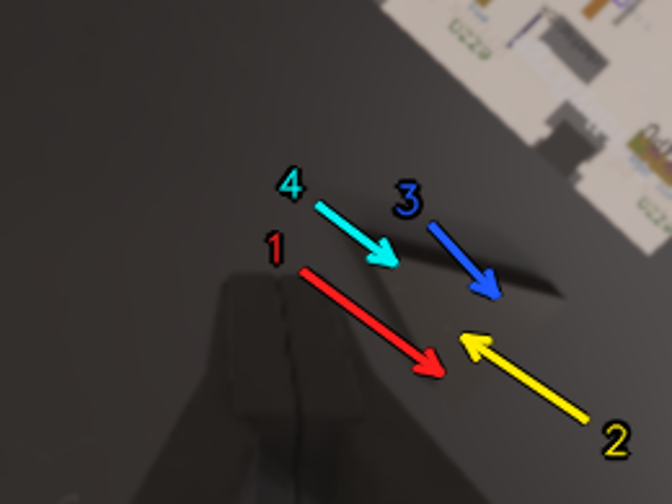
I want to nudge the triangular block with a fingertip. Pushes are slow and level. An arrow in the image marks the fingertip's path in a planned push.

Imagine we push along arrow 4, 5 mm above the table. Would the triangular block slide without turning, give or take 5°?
Yes.
